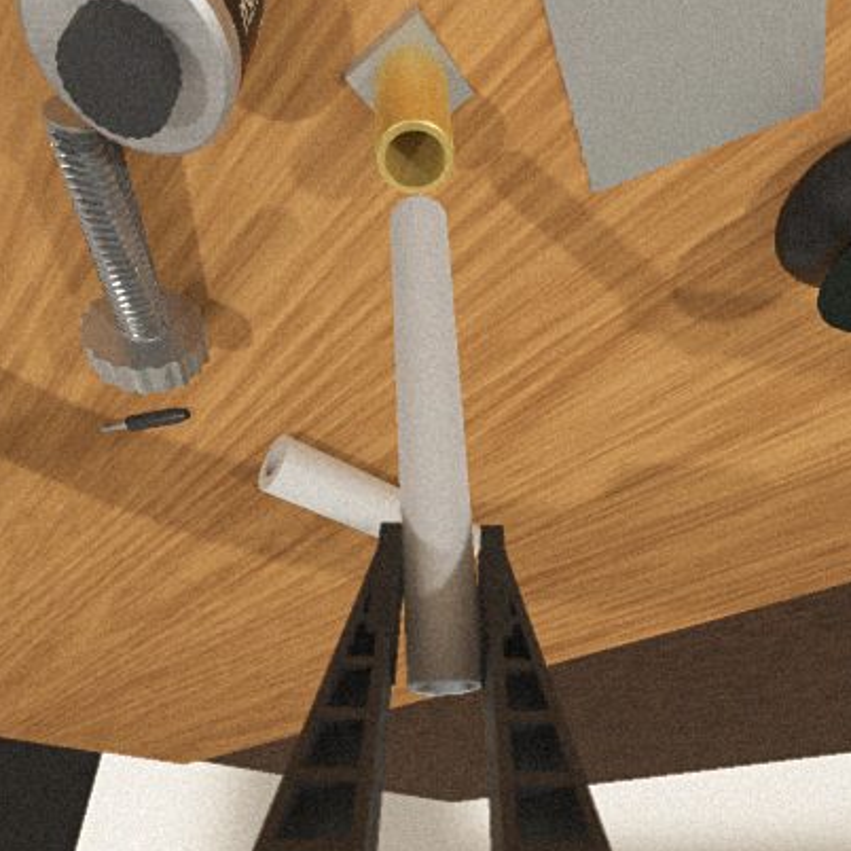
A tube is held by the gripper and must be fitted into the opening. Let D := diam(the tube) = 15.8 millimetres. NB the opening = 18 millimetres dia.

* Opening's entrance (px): [415, 160]
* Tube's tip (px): [418, 220]
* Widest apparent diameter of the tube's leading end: 56 px
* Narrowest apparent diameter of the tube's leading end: 48 px
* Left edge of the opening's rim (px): [384, 161]
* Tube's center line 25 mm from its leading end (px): [422, 288]
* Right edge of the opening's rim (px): [445, 158]
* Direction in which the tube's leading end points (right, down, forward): [-0.06, -0.92, 0.39]
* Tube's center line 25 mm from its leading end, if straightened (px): [422, 289]
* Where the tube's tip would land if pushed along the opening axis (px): [415, 163]
